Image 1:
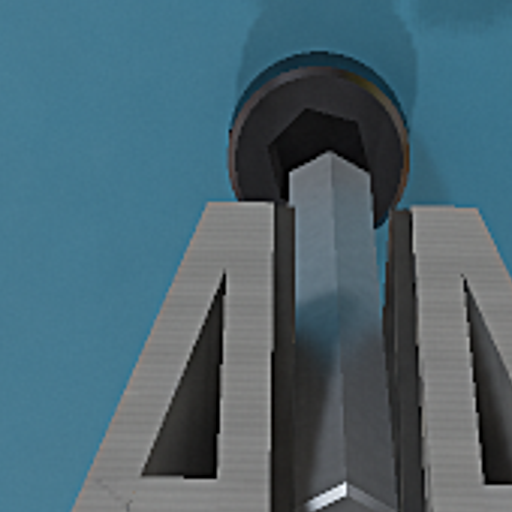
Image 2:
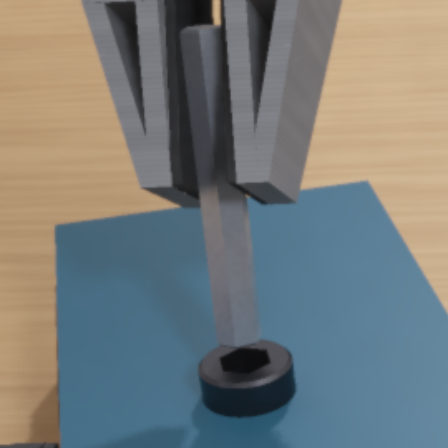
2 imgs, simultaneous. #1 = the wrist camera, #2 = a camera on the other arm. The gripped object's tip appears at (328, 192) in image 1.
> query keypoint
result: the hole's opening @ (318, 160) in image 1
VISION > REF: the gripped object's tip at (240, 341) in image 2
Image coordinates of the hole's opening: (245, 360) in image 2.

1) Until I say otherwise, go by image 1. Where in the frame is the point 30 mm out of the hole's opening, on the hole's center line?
(322, 351)

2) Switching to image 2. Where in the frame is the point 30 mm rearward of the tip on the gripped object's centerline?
(206, 44)

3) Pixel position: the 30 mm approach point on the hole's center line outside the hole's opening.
(206, 76)

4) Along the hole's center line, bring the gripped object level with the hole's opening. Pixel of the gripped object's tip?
(241, 354)

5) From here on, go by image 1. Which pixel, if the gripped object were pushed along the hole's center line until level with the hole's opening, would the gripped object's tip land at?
(328, 185)

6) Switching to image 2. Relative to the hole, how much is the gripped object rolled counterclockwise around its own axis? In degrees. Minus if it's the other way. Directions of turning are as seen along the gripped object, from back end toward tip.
-16

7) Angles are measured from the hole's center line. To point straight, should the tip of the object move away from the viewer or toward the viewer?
away

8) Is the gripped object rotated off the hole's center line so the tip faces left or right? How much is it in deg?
left, 1 degree

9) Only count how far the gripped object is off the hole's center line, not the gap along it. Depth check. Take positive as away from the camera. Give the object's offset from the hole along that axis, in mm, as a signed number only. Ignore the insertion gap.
+1.4

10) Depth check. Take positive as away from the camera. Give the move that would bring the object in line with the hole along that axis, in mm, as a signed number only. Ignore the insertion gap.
-1.4
